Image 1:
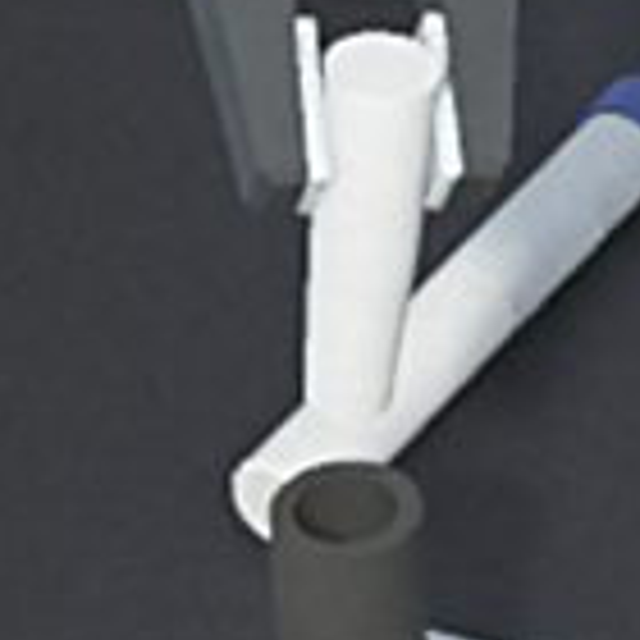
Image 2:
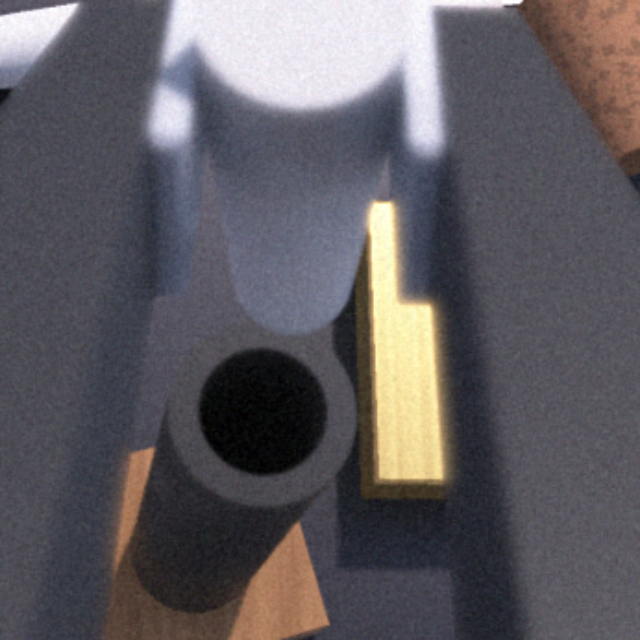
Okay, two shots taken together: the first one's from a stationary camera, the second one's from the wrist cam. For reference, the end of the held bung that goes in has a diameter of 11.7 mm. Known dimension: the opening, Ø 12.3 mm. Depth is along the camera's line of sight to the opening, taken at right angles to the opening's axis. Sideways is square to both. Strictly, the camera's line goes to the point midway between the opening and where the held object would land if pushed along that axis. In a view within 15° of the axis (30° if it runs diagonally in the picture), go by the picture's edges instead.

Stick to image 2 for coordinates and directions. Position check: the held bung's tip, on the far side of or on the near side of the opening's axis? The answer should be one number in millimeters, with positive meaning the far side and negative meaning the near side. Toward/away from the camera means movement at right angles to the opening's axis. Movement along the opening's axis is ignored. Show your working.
Image 2: bottom at (292, 278), opening at (263, 411)
Image 1: bottom at (348, 396), opening at (345, 508)
Let g be the gap along the axis, d the offset away from image 2's camera, and s the offset to the right in image 2
s ≈ -2.5 mm
In image 2 it looks 10.8 mm out along the axis: 0.27 g + 0.96 d + 0.03 s = 10.8
In image 1 it looks 12.5 mm out along the axis: 0.76 g - 0.63 d + 0.16 s = 12.5
Solving: g = 21.4 mm, d = 5.3 mm
So: +5.3

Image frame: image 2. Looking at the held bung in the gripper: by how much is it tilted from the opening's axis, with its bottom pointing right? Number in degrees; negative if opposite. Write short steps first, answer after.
Bottom at (292, 278)
30 mm back along its center line: (298, 121)
If it were straight, that would be at (357, 129)
The difference has a component of 56.5 px left
At about 15.37 px/mm, that's 56.5 / 15.37 = 3.7 mm
Its tail end leans asin(3.7 / 30) = 7° that way, so its bottom points right
So: +7
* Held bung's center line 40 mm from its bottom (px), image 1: (379, 102)
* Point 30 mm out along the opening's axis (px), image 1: (332, 305)
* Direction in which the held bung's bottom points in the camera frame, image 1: [-0.15, 0.83, 0.54]
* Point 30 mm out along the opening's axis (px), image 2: (311, 315)
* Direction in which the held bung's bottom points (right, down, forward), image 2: [-0.02, 0.39, 0.92]
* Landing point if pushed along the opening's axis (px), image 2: (261, 350)
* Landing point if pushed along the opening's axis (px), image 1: (357, 540)
